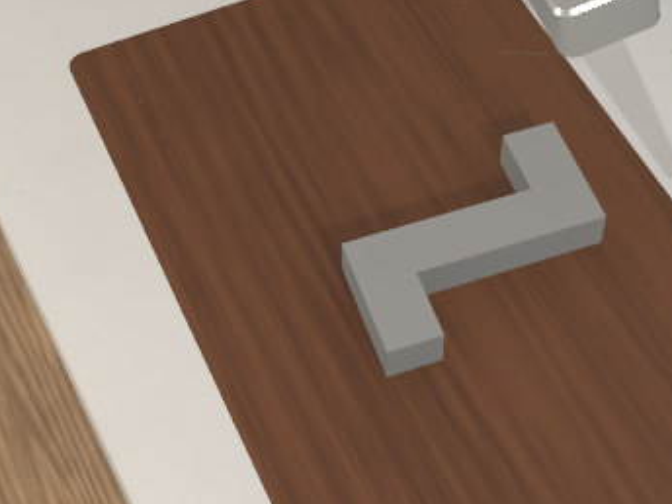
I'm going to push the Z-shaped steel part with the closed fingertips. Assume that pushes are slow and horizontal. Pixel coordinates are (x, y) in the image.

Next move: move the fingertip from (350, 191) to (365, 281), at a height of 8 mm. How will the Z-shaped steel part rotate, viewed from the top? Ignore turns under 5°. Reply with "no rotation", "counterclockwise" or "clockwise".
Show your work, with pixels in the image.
In the image, it goes mostly down.
The center of mass is at (474, 243).
The push's line passes left of the center of mass.
Pushing down, left of the center of mass, turns it counterclockwise.
Answer: counterclockwise
